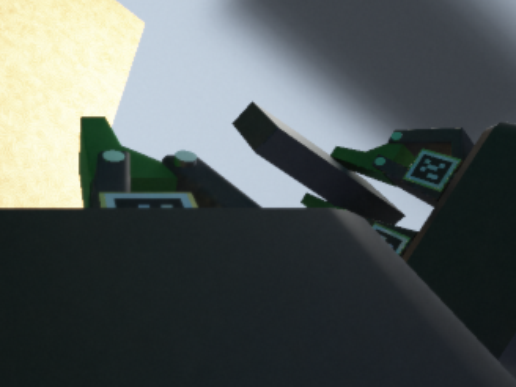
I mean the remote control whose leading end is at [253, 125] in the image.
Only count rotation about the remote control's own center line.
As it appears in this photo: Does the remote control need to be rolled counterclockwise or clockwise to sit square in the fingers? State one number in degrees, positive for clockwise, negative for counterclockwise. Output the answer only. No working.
-20

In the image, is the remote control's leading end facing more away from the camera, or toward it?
Toward
